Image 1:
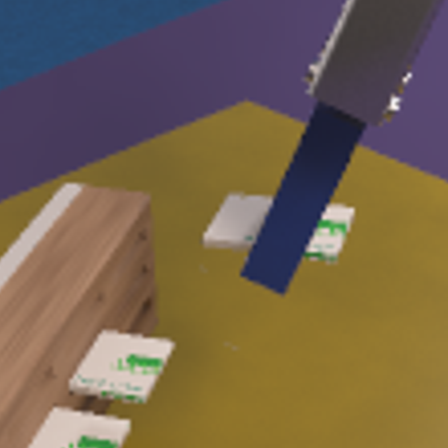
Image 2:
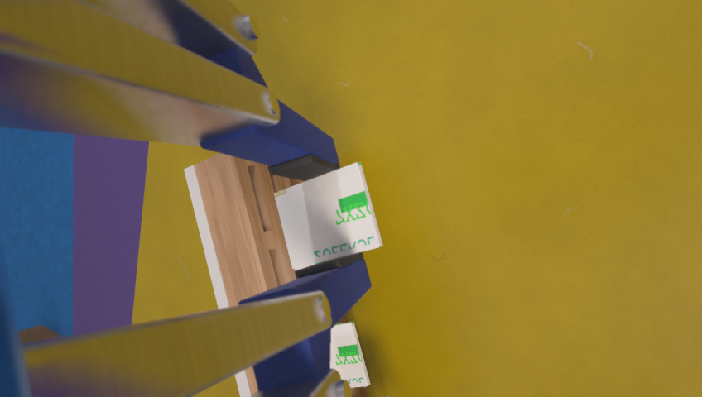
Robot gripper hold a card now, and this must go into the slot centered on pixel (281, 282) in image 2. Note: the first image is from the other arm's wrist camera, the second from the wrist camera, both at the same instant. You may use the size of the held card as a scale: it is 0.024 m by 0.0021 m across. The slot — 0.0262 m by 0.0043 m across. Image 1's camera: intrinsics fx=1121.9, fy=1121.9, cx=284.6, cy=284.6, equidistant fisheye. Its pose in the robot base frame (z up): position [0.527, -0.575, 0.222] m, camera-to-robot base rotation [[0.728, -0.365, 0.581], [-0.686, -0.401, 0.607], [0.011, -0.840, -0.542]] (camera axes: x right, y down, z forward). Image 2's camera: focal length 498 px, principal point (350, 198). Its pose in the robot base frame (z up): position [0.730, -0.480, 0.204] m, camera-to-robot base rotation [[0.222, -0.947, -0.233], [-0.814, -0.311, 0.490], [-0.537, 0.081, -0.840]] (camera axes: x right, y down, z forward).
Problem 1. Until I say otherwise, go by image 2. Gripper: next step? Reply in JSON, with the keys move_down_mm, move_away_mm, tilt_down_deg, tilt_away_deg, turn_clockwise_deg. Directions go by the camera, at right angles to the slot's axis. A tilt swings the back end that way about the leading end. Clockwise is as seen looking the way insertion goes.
{"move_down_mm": 16.7, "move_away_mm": 25.5, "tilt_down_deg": 0, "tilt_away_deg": 0, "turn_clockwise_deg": -1}
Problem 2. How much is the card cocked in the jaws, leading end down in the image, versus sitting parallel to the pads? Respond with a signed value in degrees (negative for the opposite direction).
0.0
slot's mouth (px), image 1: (84, 323)
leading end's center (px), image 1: (216, 218)
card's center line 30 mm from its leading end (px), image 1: (337, 233)
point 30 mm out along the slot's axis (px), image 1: (198, 341)
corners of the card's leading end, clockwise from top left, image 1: (229, 192), (229, 199), (202, 245), (202, 237)
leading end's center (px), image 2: (284, 230)
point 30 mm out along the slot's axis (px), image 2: (343, 267)
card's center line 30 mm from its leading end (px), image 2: (364, 205)
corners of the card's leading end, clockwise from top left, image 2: (273, 193), (277, 192), (296, 267), (292, 269)
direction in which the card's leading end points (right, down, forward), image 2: [-0.80, 0.26, 0.54]
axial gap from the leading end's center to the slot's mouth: 30.3 mm
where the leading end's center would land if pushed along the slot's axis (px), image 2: (219, 250)
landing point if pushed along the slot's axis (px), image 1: (101, 203)
